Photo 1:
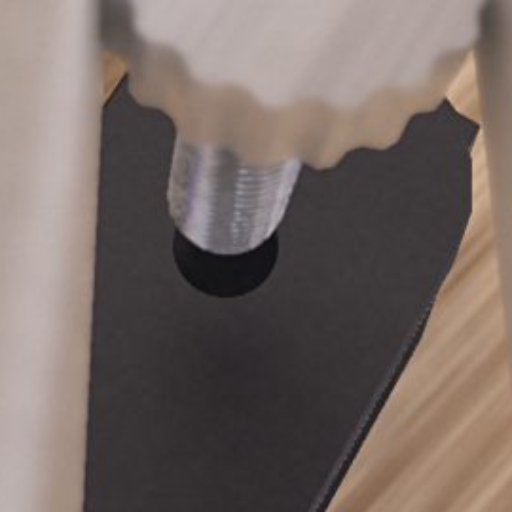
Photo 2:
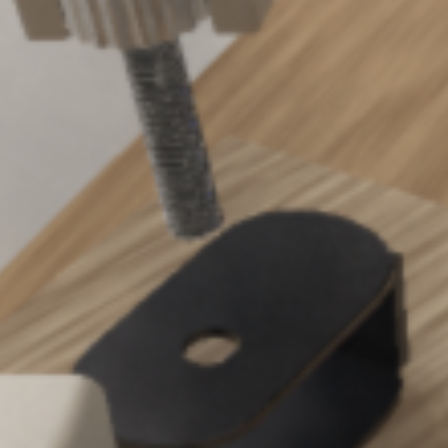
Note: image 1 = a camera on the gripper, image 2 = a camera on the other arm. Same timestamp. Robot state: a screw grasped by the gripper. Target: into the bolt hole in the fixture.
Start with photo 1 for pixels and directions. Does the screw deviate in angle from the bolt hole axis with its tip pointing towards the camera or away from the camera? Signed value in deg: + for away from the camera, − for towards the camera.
0

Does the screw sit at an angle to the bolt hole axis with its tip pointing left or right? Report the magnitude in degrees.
Left, 5°

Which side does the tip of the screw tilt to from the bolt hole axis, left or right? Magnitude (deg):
Left, 5°

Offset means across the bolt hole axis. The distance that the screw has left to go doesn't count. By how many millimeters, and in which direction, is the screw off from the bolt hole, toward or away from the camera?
2.7 mm toward the camera

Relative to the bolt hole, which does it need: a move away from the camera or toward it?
away
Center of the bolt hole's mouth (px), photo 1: [225, 244]
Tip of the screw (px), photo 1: [225, 199]
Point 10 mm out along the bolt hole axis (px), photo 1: [226, 204]
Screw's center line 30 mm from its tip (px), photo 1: [274, 19]
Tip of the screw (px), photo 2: [196, 226]
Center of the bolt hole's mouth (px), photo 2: [210, 345]
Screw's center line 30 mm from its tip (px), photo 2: [149, 40]
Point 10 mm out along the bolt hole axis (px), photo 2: [202, 291]
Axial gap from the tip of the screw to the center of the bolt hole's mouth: 19.6 mm
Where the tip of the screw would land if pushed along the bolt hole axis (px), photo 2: [212, 333]
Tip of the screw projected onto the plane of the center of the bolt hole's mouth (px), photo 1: [224, 278]

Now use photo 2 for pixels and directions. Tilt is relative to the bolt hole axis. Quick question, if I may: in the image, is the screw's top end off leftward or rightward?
It is off 4° leftward.

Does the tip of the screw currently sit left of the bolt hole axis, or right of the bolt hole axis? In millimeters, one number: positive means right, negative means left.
0.5
